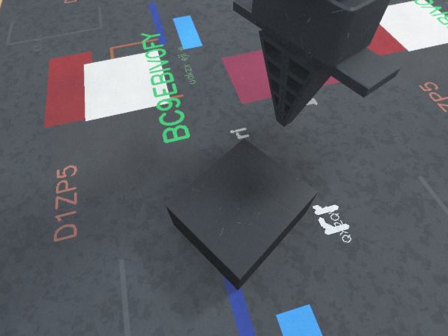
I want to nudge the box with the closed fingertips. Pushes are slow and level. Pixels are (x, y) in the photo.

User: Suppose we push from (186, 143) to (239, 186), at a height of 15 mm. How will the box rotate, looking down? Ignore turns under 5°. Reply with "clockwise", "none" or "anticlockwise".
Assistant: clockwise
